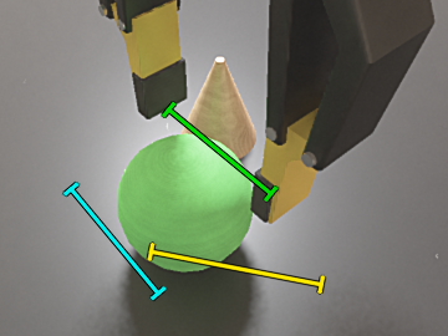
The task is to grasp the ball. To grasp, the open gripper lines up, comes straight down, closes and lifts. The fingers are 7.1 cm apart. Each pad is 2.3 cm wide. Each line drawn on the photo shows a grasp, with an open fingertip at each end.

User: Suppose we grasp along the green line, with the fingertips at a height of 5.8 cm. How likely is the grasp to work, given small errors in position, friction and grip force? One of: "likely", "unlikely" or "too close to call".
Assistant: unlikely
